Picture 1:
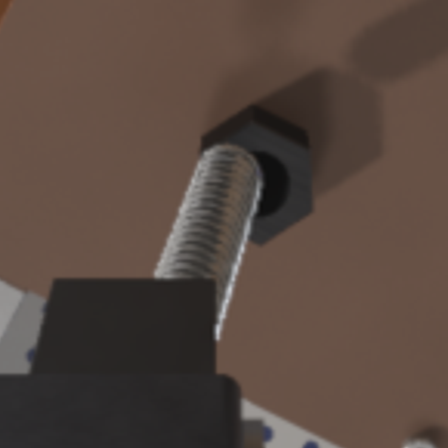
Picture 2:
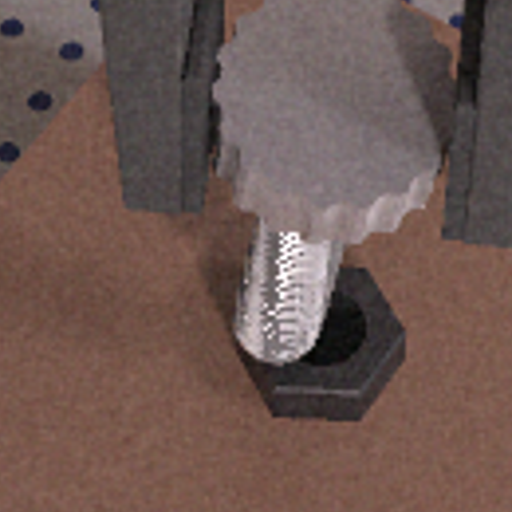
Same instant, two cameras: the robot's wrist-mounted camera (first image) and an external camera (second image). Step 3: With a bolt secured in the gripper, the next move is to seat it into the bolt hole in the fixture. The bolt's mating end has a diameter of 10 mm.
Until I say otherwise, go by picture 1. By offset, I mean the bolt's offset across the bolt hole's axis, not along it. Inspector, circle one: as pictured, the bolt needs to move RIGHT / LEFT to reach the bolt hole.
Right
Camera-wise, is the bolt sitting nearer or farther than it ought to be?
nearer
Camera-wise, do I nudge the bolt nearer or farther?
farther
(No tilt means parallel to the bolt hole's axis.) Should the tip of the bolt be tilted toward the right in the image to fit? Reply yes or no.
no
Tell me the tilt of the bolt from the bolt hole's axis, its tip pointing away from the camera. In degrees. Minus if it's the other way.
-5.1
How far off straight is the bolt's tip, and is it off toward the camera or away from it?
5.1°, toward the camera
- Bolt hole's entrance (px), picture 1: (256, 184)
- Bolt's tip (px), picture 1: (230, 173)
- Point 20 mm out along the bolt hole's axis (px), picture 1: (261, 258)
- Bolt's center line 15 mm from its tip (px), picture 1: (208, 237)
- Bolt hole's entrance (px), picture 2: (321, 326)
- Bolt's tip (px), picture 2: (276, 323)
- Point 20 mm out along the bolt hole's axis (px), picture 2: (326, 229)
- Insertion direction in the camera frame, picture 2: [-0.03, 0.67, 0.74]
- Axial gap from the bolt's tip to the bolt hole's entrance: 6.4 mm
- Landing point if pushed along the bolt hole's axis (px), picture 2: (275, 353)
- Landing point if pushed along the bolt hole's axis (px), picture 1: (229, 153)
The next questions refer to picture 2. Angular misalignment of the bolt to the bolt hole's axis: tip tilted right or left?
Left
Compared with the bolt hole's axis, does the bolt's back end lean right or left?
Right
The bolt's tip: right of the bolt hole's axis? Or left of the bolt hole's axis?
Left
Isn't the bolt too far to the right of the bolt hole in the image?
No
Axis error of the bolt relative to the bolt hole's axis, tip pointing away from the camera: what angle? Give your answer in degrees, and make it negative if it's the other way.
12.2
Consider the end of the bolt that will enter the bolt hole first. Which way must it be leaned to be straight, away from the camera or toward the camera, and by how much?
Toward the camera, 12.2°
